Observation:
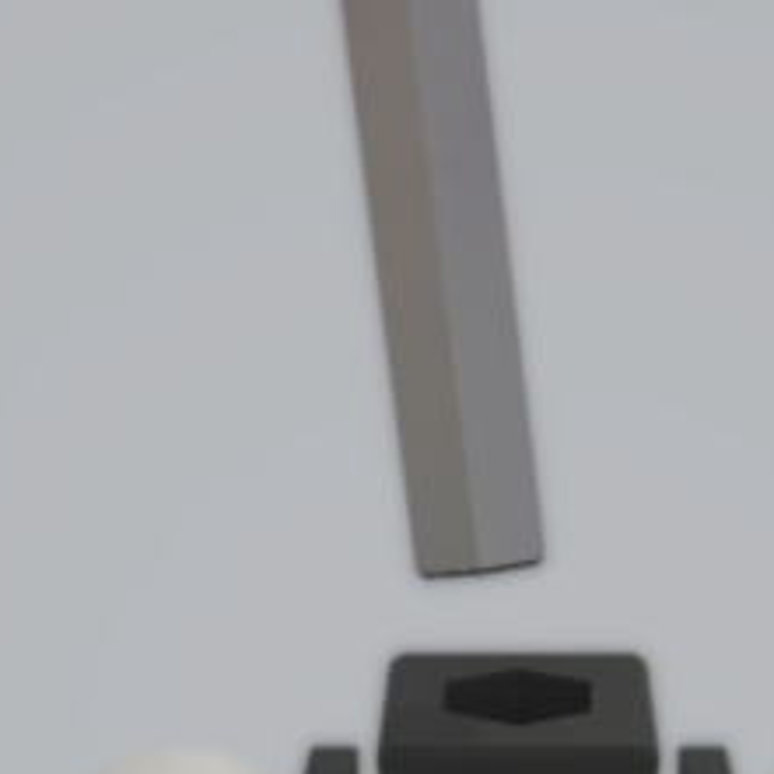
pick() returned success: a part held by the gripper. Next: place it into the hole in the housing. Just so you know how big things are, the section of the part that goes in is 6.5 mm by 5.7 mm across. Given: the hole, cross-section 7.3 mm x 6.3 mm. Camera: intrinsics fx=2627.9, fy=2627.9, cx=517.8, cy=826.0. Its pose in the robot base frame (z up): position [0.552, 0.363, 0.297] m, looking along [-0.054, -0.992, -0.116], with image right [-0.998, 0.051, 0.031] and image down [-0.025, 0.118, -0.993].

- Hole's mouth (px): (518, 696)
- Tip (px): (482, 570)
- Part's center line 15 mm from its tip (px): (437, 215)
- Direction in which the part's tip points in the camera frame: [0.12, 0.97, 0.19]
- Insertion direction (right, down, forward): [0.00, 0.92, 0.39]
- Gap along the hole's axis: 4.4 mm
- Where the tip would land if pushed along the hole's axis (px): (483, 667)
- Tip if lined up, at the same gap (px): (518, 597)
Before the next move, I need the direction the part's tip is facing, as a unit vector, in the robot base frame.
[-0.16, -0.07, -0.99]
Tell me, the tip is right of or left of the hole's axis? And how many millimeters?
1.5 mm left
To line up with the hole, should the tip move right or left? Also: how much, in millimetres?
1.5 mm right
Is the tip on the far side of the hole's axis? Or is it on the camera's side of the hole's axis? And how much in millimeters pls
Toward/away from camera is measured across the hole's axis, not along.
3.8 mm to the far side
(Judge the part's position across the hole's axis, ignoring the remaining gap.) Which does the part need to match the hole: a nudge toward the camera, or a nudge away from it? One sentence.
It needs a nudge toward the camera.
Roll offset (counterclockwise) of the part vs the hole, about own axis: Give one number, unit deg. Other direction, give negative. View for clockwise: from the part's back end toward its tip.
0
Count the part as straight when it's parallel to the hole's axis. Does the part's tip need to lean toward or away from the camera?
It needs to lean away from the camera.
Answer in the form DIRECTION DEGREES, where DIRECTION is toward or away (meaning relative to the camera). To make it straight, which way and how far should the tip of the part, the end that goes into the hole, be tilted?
away 12
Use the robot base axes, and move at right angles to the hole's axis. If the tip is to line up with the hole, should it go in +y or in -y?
+y
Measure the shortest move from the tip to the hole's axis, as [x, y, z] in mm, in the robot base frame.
[-1.4, 3.7, -1.0]
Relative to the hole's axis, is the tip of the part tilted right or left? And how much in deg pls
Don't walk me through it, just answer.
7° right
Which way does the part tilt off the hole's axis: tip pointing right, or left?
Right
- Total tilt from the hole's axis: 14°
